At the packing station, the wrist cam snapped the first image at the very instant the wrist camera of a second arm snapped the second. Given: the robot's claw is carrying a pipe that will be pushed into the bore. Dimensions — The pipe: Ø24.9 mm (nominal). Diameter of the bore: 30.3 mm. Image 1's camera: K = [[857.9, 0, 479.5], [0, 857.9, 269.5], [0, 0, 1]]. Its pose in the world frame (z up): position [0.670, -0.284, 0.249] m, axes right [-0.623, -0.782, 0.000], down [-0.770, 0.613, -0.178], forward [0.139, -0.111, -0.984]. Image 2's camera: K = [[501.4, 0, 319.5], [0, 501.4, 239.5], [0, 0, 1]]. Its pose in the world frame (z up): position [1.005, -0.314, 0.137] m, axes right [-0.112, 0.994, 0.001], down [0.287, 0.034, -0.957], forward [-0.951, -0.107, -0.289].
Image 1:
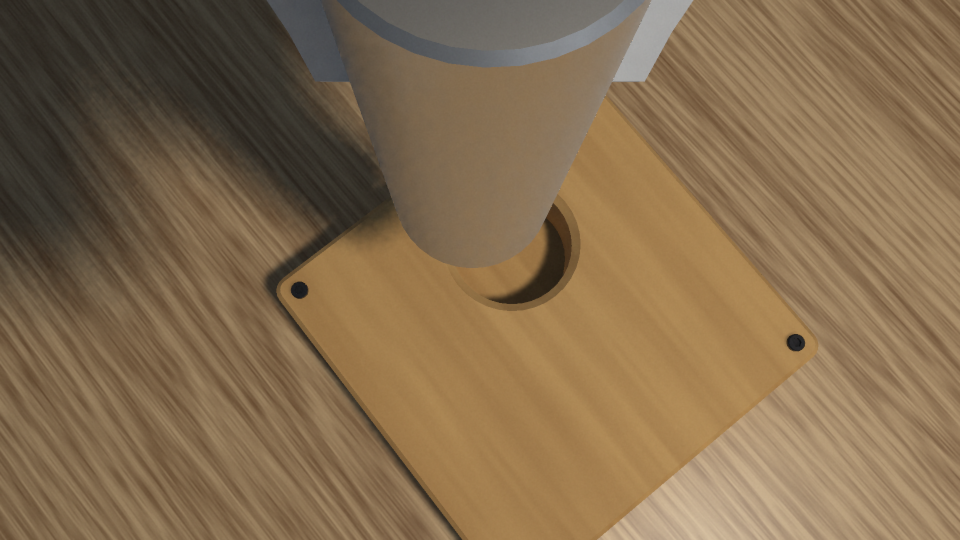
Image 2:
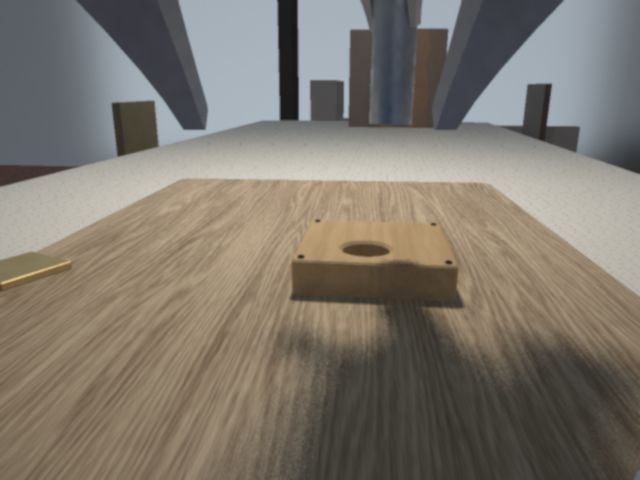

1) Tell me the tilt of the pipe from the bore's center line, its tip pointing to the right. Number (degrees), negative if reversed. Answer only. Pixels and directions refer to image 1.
-1.2
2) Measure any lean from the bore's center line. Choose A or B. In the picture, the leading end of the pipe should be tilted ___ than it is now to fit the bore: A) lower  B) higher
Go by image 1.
A
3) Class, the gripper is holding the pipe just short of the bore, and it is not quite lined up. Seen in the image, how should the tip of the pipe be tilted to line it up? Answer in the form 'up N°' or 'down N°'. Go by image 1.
down 2.2°
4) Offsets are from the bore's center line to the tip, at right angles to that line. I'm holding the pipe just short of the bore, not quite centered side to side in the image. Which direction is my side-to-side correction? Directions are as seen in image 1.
Rightward.
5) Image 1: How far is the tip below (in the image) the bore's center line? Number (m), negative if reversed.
+0.0080
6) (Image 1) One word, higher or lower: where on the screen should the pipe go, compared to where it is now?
higher
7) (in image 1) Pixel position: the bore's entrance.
(511,242)
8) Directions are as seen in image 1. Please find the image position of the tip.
(472,190)
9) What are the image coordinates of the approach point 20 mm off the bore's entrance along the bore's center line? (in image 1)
(515,224)
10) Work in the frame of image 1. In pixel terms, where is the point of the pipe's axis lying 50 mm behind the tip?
(478,76)
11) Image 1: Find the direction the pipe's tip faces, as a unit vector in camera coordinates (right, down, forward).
[-0.02, 0.14, 0.99]
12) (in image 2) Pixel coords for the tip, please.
(390,123)
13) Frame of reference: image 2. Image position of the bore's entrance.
(366,248)
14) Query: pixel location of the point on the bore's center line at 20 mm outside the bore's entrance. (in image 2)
(366,217)
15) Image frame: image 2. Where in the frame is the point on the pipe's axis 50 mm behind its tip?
(394,33)
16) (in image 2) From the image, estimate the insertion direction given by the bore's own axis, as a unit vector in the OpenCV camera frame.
[0.00, 0.96, 0.29]
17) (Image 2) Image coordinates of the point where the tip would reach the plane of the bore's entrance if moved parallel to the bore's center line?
(385,248)
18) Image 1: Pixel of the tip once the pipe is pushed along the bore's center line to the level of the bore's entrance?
(474,274)
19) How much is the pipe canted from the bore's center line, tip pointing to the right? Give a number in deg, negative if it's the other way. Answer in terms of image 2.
-0.4
